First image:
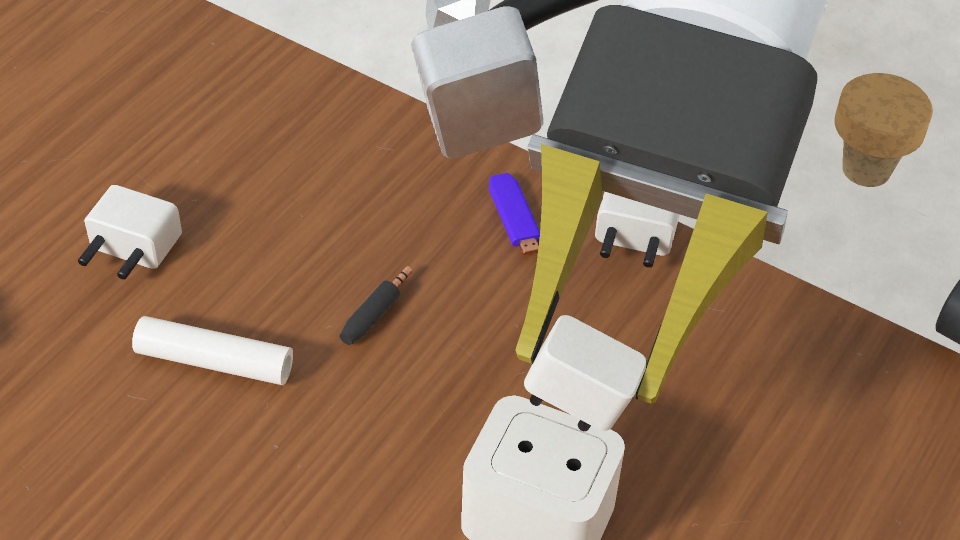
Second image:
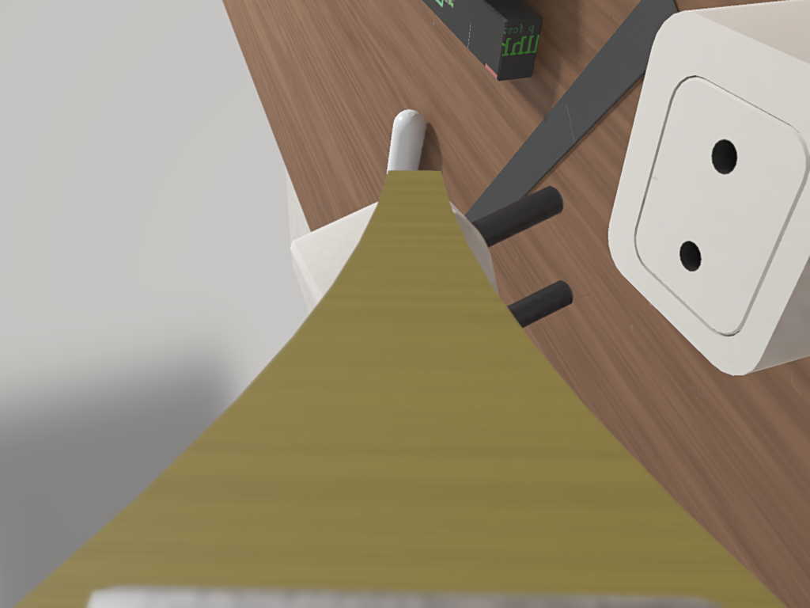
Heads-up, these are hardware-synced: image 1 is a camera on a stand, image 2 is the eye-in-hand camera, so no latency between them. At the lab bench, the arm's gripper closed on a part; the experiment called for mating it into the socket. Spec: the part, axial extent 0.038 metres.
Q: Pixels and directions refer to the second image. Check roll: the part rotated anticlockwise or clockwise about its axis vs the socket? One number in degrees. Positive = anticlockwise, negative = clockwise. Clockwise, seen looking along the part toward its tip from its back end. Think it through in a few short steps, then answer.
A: Across its tip, its midline runs from (556,186) to (568,299)
Matched to the socket, that would run from (557,187) to (567,298)
So it's rolled about 2° anticlockwise
=> +2
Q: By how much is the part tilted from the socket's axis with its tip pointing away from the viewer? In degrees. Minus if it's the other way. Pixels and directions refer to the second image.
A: -7
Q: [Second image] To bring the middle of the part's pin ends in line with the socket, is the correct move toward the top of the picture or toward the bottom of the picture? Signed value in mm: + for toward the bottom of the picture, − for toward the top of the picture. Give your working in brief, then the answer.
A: Tip at (562,247), socket at (706,209)
Gap along the axis ≈ 26.8 mm
Pushed straight in, it lands at (702,218)
Its miss has a component of 8.3 px toward the bottom of the picture
Scale that way ≈ 6.01 px/mm
Offset = 8.3 / 6.01 = 1.4 mm
=> -1.4
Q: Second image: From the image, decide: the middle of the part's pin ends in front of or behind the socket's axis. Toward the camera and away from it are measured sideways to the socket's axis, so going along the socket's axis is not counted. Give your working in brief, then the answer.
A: The second image: tip at (562,247), socket at (706,209)
The first image: tip at (558,414), socket at (549,455)
Let g be the gap along the axis, d the offset away from the second image's camera, and s the offset downward in the second image
s ≈ 1.4 mm
In the second image it looks 21.1 mm out along the axis: 0.76 g + 0.65 d = 21.1
In the first image it looks 14.7 mm out along the axis: 0.57 g - 0.76 d + 0.31 s = 14.7
Solving: g = 26.7 mm, d = 1.2 mm
=> Behind
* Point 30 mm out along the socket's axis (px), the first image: (554,406)
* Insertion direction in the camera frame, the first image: [-0.03, 0.66, 0.75]
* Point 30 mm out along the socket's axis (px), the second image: (546,241)
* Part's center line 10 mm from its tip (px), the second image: (507,274)
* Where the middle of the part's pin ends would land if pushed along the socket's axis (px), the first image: (554,457)
